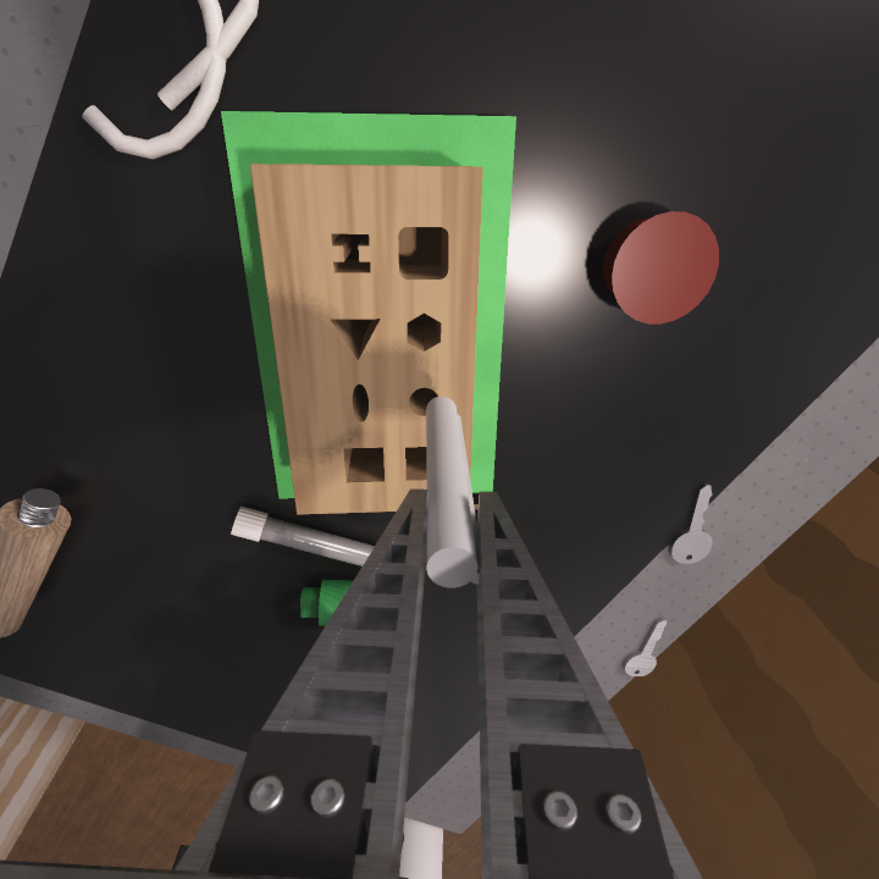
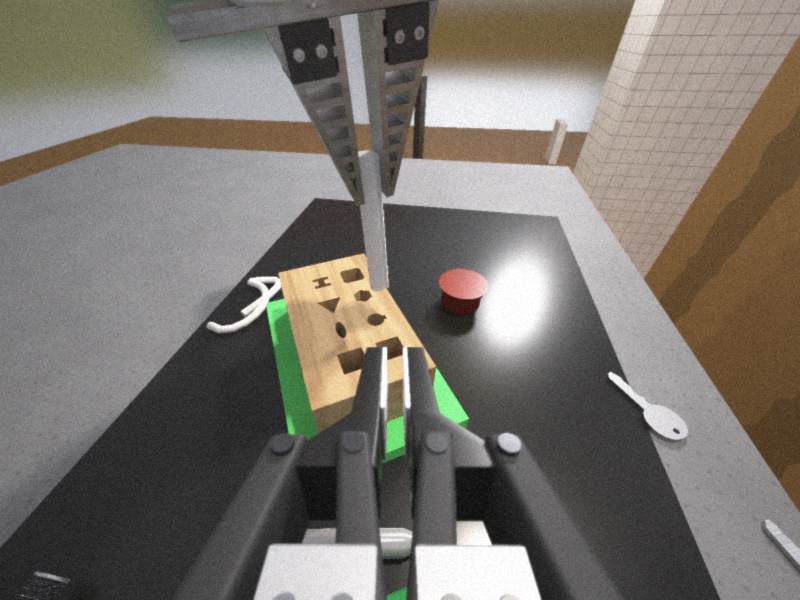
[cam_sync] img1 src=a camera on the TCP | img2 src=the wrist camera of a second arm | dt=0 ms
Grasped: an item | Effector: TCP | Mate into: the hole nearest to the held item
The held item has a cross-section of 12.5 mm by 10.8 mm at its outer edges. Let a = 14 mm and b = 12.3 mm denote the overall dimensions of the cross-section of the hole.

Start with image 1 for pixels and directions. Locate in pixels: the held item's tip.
(441, 410)
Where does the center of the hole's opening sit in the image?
(424, 402)
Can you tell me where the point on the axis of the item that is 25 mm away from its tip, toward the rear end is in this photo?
(443, 441)
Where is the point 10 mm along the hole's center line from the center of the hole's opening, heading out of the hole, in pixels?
(425, 411)
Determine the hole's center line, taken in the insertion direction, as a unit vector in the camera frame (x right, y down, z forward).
[-0.07, -0.44, 0.89]
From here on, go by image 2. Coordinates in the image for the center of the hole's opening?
(375, 319)
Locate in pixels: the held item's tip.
(378, 286)
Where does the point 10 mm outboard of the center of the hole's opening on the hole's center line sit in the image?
(375, 309)
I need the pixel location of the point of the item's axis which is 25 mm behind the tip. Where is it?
(374, 255)
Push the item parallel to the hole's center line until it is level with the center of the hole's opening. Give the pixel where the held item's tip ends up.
(379, 311)
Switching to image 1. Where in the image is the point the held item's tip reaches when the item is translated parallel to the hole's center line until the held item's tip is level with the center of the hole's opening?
(436, 386)
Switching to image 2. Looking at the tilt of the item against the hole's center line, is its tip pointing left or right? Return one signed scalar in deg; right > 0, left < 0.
3
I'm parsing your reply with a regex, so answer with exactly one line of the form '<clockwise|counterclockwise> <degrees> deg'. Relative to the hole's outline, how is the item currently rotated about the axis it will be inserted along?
clockwise 29 deg
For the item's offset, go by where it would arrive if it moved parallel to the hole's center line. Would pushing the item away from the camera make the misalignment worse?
Yes
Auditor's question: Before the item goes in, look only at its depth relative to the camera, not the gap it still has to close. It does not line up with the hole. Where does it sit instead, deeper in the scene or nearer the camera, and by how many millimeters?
Deeper in the scene, 7.7 mm
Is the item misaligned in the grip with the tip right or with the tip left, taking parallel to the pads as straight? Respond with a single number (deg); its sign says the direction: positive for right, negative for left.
-4
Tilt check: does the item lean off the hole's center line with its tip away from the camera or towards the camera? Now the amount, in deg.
1° away
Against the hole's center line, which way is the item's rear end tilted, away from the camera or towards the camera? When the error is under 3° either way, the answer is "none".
none
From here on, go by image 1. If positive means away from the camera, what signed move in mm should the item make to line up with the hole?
+5.6 mm
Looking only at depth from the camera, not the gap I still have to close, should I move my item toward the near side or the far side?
Toward the far side.
